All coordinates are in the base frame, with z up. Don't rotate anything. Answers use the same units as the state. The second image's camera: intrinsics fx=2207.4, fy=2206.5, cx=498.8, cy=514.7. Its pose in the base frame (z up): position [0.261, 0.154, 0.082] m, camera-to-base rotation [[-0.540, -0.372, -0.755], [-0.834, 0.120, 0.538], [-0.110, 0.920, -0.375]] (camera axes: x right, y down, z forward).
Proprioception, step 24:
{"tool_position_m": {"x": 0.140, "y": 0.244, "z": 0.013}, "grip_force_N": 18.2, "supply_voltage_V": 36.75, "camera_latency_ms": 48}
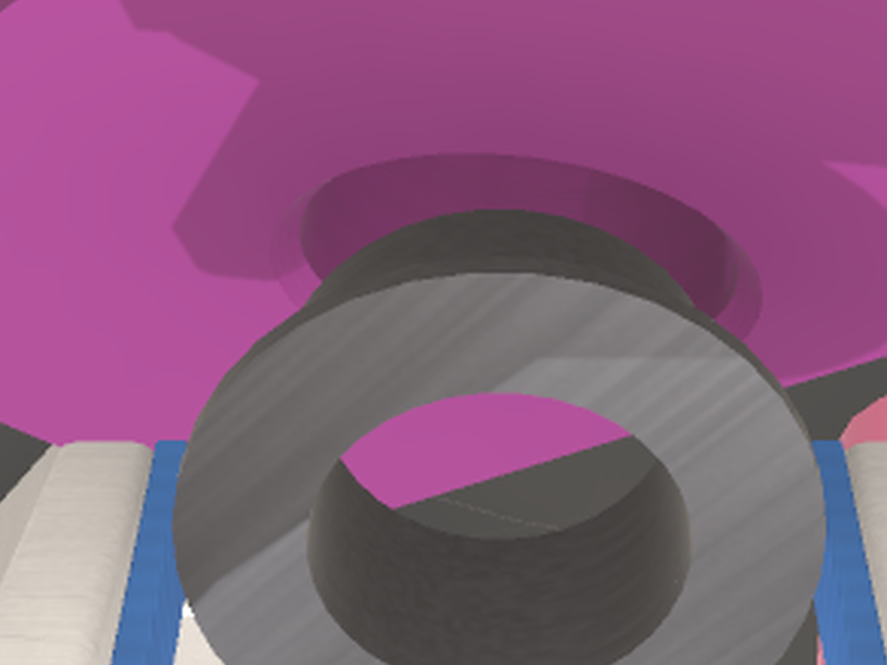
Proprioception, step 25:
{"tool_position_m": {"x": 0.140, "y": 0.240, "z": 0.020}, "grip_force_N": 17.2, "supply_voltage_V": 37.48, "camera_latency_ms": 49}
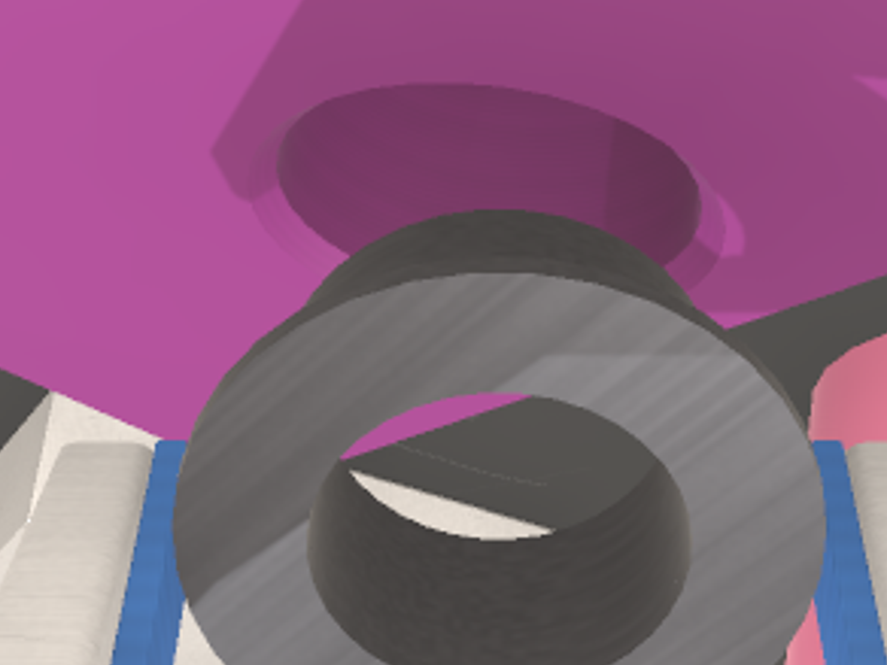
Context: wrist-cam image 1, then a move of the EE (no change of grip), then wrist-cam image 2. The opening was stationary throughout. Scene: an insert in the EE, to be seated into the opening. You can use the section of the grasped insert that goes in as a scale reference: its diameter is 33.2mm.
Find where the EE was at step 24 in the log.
{"x": 0.140, "y": 0.244, "z": 0.013}

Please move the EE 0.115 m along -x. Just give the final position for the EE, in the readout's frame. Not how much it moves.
{"x": 0.025, "y": 0.240, "z": 0.020}
